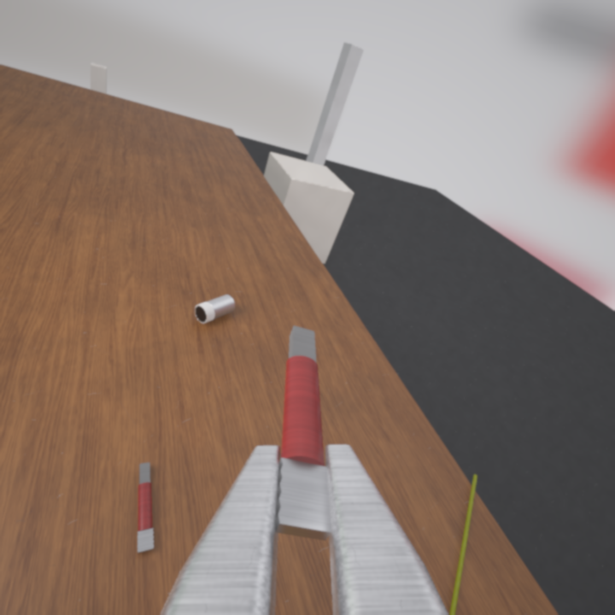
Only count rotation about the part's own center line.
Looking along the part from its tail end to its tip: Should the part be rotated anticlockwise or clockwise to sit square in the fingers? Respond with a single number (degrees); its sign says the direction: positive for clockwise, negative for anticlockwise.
-19
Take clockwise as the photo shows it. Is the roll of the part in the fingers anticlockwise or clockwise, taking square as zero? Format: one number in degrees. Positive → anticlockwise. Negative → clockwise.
-19
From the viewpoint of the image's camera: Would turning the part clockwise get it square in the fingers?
no
